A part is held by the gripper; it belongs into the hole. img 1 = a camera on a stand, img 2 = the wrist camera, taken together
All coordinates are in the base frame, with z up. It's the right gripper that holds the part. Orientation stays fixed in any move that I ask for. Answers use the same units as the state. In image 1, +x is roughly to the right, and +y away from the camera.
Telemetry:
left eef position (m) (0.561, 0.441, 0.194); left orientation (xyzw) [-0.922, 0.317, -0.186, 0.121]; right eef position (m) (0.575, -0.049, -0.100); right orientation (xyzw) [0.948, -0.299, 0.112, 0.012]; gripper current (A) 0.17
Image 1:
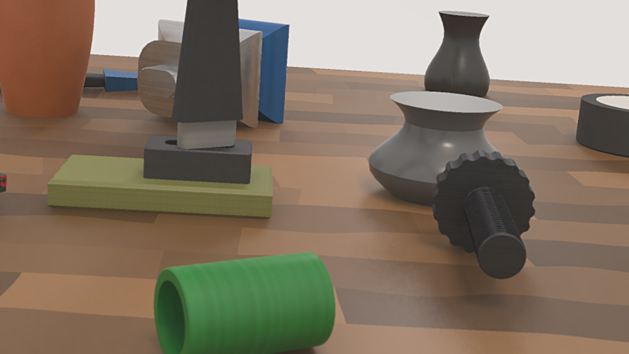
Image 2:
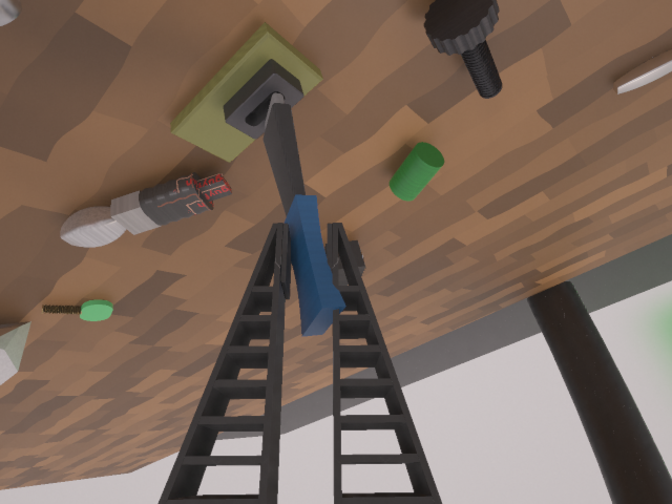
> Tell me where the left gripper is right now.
(0.561, 0.441, 0.194)
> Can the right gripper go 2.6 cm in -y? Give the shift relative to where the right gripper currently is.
(0.000, -0.026, 0.000)
